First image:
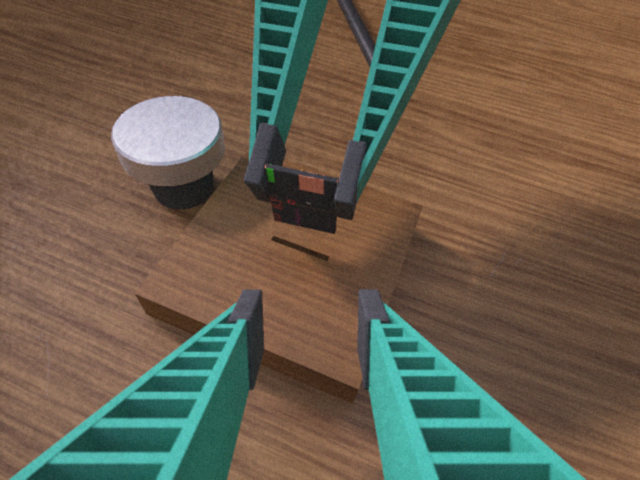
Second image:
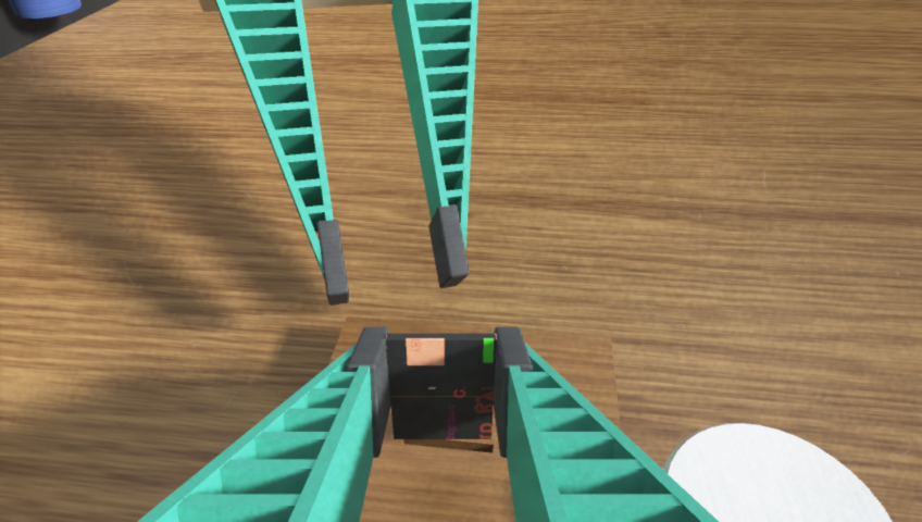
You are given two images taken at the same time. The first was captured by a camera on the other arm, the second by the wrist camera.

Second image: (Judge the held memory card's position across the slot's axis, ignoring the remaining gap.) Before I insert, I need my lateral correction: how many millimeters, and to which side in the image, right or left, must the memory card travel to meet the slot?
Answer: 1.0 mm, right
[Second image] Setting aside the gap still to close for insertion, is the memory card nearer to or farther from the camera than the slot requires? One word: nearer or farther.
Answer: nearer
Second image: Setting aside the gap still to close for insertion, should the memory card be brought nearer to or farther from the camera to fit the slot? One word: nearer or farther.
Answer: farther
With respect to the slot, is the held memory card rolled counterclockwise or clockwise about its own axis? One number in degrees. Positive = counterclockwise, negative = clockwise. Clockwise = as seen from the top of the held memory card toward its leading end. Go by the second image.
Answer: 7.7
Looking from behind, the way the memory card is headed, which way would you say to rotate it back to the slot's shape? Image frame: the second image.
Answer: Clockwise.
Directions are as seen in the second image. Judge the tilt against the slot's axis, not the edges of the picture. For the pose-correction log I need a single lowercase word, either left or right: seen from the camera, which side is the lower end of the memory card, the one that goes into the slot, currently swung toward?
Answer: left
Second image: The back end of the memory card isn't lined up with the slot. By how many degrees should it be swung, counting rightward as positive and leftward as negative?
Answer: -2.5°
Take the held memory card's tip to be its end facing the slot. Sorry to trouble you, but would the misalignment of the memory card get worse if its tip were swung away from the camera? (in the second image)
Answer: No
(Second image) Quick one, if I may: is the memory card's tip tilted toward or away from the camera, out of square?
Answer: Toward
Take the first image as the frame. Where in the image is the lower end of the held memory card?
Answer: (305, 225)
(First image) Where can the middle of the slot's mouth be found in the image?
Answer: (299, 248)
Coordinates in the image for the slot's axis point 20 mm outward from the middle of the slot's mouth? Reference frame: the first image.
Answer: (301, 215)
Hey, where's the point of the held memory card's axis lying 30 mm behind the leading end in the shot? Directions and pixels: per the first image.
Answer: (301, 176)
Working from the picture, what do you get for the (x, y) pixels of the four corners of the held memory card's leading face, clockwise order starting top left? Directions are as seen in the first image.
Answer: (276, 216), (336, 230), (334, 234), (274, 221)
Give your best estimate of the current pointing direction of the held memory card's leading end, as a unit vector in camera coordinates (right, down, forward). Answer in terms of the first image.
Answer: [0.01, 0.49, 0.87]
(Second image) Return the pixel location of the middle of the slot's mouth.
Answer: (447, 444)
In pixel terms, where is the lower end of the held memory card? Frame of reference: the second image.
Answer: (442, 436)
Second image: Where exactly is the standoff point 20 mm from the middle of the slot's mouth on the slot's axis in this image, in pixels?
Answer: (443, 398)
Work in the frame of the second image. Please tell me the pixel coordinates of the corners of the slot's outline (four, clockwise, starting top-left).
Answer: (402, 435), (493, 444), (492, 453), (400, 443)
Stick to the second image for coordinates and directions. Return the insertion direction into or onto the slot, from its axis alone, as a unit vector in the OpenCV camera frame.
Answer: [0.03, 0.76, 0.65]
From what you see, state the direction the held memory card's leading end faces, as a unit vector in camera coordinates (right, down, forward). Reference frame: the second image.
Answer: [0.00, 0.85, 0.53]
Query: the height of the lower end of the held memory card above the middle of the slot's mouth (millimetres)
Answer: 9.9 mm
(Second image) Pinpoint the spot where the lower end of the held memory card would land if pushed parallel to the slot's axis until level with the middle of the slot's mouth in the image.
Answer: (444, 457)
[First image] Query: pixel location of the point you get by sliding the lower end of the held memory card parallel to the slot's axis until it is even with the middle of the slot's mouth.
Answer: (304, 241)
